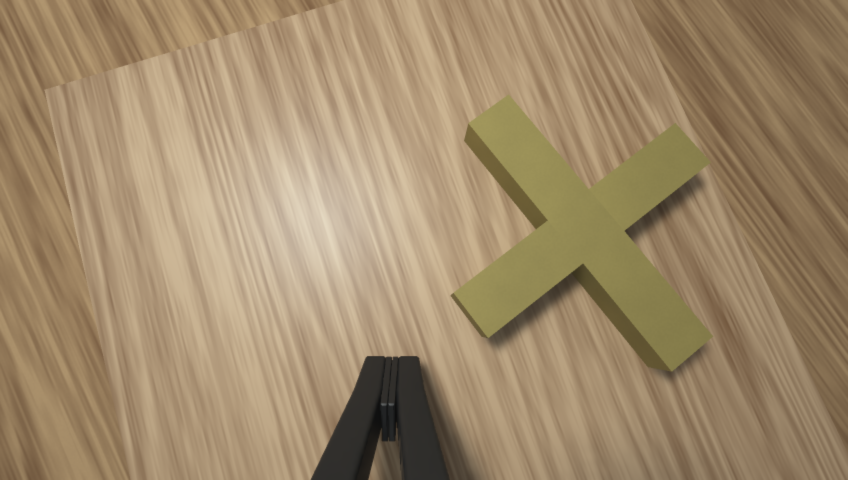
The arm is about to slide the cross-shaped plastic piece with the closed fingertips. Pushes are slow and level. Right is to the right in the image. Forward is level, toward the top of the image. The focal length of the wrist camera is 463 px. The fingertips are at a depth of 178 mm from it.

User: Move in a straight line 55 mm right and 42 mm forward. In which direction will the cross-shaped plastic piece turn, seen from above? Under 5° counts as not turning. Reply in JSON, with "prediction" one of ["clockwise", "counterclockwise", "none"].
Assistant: {"prediction": "none"}

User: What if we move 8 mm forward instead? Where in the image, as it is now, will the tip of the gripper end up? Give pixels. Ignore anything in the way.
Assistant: (393, 352)
